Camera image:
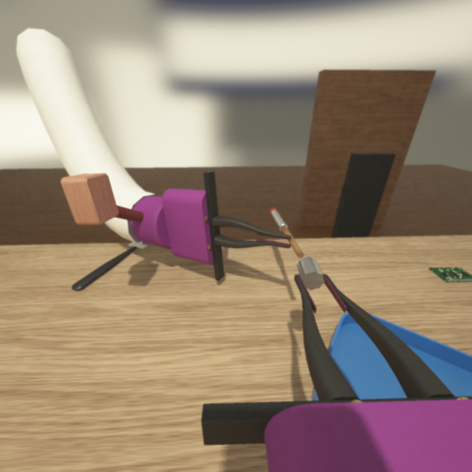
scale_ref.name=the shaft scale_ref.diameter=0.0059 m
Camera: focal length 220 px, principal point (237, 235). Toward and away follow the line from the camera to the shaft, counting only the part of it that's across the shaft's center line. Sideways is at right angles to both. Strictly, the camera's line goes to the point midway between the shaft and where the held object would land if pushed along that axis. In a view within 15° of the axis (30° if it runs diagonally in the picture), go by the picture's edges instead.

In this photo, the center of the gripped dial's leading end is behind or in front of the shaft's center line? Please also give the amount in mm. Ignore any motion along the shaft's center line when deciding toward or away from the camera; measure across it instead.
1.8 mm in front
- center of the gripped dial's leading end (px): (306, 265)
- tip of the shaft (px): (300, 255)
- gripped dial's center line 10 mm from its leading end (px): (309, 272)
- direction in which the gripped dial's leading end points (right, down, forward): [0.08, -0.44, 0.90]
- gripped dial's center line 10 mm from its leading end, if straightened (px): (311, 271)
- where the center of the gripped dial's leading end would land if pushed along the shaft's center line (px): (299, 253)
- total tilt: 7°
